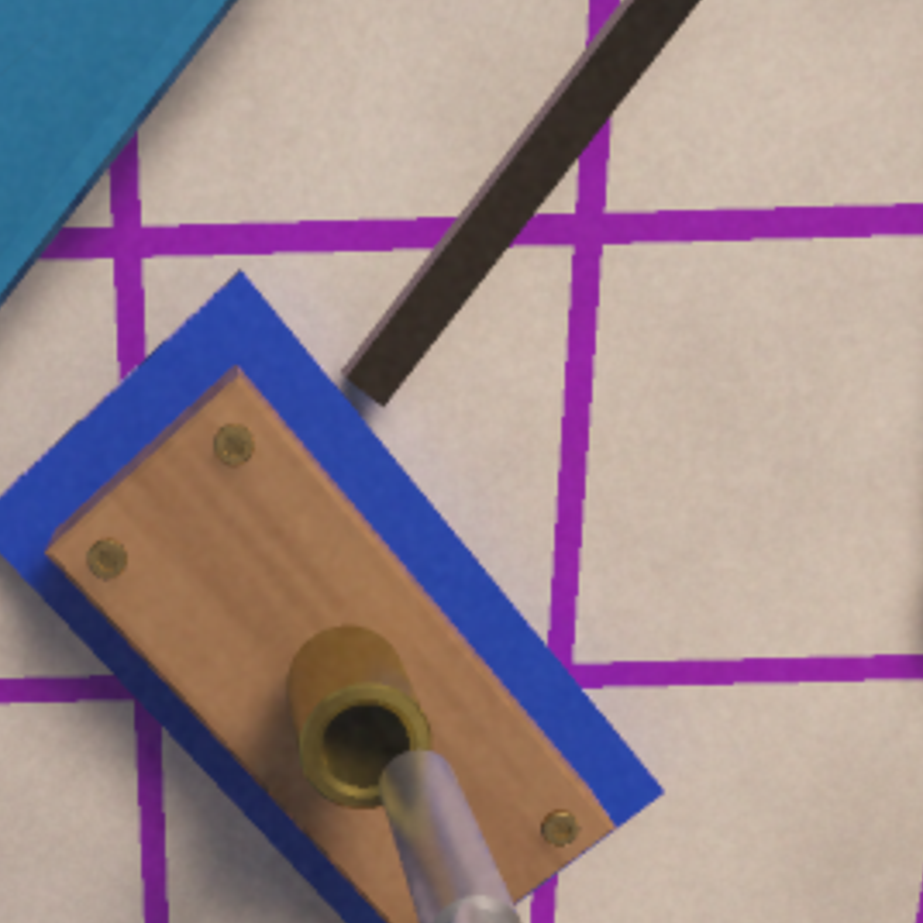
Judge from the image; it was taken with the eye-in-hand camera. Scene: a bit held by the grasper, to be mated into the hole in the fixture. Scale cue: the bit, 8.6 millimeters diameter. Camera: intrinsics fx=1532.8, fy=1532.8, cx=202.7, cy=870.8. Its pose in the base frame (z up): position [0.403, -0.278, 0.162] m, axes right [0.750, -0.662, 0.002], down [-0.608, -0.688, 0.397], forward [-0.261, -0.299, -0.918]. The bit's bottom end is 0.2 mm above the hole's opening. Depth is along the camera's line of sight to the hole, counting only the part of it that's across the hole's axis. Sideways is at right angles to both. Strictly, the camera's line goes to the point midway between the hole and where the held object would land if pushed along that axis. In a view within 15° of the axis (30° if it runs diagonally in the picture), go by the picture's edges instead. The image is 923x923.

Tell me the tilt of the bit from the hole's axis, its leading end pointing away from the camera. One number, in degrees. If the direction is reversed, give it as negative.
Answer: 0
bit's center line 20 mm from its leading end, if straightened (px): x=442, y=852
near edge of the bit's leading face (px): x=407, y=756

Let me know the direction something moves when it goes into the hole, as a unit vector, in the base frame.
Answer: [0.00, 0.00, -1.00]

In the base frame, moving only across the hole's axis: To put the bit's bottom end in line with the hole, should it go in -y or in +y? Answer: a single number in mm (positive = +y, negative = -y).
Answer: 7
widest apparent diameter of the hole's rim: 90 px
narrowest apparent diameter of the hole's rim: 83 px
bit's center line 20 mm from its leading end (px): x=443, y=853

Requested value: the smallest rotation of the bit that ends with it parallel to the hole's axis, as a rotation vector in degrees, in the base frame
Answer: [0, 0, 0]

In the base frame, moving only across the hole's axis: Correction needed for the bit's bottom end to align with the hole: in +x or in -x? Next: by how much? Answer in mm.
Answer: 2 mm -x

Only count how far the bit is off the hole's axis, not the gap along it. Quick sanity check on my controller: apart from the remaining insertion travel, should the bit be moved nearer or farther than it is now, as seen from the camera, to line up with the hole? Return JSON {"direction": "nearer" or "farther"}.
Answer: {"direction": "nearer"}

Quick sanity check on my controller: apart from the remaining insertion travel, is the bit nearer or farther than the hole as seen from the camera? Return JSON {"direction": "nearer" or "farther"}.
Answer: {"direction": "farther"}
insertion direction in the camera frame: [0.00, -0.40, 0.92]

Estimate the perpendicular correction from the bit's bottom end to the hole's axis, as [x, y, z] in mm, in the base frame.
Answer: [-1.7, 6.9, 0.0]
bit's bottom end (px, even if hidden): x=416, y=783
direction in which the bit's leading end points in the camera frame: [0.00, -0.40, 0.92]
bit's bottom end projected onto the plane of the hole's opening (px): x=416, y=783
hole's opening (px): x=366, y=748
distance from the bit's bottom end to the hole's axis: 7 mm
